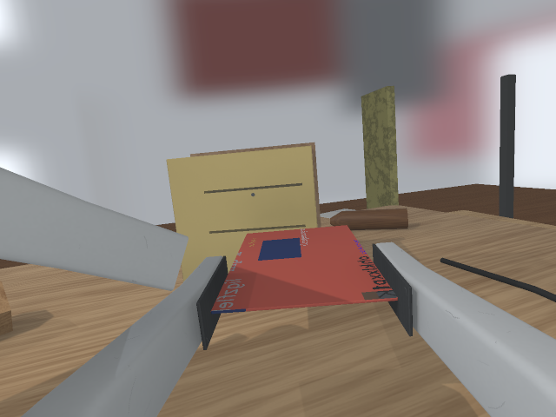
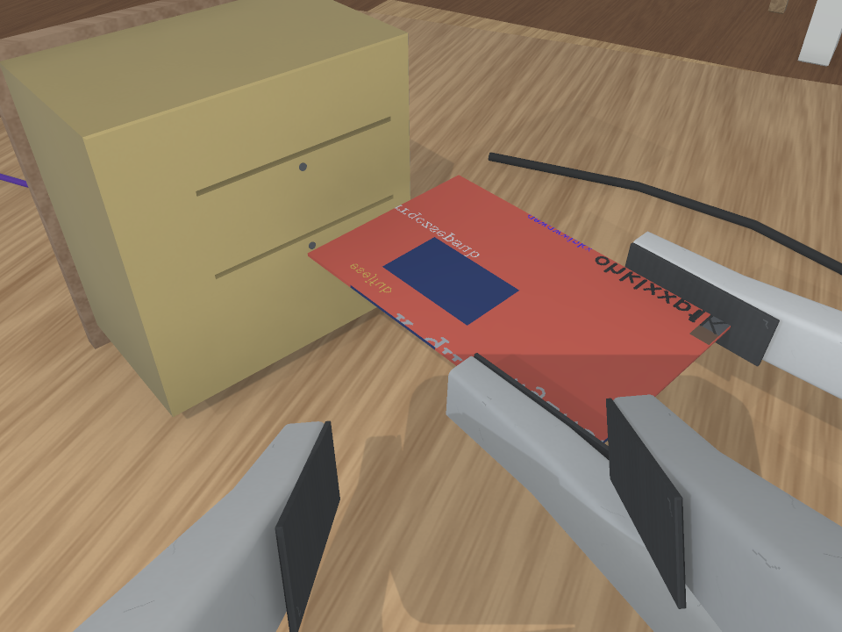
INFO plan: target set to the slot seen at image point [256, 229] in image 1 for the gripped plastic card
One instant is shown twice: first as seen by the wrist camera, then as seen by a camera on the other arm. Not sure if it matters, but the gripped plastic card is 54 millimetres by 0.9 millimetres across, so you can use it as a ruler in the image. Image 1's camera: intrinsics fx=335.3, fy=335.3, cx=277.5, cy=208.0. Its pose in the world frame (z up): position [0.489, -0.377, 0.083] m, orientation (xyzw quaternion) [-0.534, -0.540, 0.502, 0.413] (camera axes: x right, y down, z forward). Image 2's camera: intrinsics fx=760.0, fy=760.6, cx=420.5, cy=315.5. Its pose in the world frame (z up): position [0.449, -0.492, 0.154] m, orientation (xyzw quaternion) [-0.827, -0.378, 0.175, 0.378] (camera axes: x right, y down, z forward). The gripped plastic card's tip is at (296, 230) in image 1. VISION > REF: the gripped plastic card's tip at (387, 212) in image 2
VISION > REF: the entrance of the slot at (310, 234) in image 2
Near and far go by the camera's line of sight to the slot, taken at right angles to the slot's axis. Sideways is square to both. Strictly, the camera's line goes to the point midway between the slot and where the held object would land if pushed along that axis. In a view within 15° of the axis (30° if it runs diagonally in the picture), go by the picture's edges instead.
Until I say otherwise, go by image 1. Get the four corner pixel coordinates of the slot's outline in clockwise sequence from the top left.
(210, 231), (303, 224), (303, 227), (211, 233)
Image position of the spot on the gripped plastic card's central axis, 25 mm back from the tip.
(297, 243)
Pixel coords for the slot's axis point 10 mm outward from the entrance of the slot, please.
(253, 233)
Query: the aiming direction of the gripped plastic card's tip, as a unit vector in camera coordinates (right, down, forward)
[0.03, -0.19, 0.98]
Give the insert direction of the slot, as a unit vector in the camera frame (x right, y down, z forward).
[0.09, -0.16, 0.98]
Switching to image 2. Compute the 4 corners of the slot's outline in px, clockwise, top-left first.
(218, 273), (390, 195), (390, 199), (219, 277)
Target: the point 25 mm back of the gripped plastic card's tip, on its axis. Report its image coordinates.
(454, 254)
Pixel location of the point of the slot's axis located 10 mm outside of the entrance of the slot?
(333, 251)
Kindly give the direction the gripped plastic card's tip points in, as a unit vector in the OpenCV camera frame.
[-0.69, -0.50, 0.52]
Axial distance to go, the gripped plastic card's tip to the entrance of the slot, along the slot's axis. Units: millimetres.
4 mm
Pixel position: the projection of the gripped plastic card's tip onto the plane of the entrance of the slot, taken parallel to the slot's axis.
(379, 206)
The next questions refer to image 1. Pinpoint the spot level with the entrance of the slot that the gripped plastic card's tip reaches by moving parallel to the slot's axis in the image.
(296, 228)
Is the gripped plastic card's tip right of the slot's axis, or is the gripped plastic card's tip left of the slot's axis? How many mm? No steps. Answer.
22 mm right
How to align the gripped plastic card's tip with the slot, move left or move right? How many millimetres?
22 mm left
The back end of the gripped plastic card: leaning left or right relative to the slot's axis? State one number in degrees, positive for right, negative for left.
+3
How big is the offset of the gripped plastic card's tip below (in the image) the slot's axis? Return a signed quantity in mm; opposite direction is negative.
-1
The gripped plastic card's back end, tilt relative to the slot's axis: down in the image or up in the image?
down
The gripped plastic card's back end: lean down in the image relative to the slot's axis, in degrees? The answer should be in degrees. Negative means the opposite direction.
+2
